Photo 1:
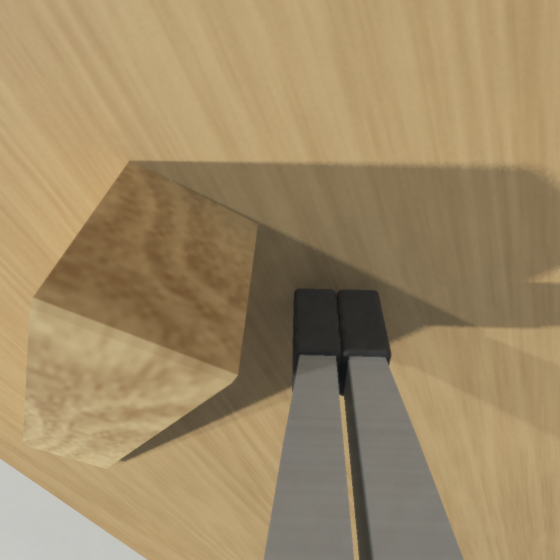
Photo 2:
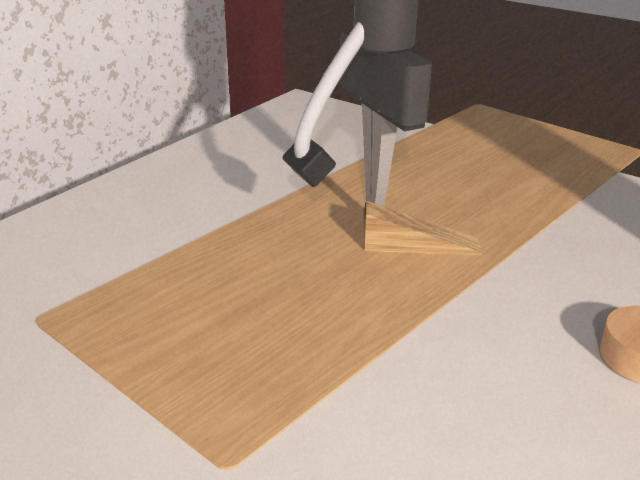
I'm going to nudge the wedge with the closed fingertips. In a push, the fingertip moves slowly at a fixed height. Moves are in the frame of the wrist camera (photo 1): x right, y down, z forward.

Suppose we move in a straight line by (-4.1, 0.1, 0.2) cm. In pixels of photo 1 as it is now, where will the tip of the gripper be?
(152, 314)

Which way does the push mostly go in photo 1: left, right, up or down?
left

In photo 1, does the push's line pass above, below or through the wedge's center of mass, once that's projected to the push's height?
Above it

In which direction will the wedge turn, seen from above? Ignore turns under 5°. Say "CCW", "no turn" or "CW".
CCW
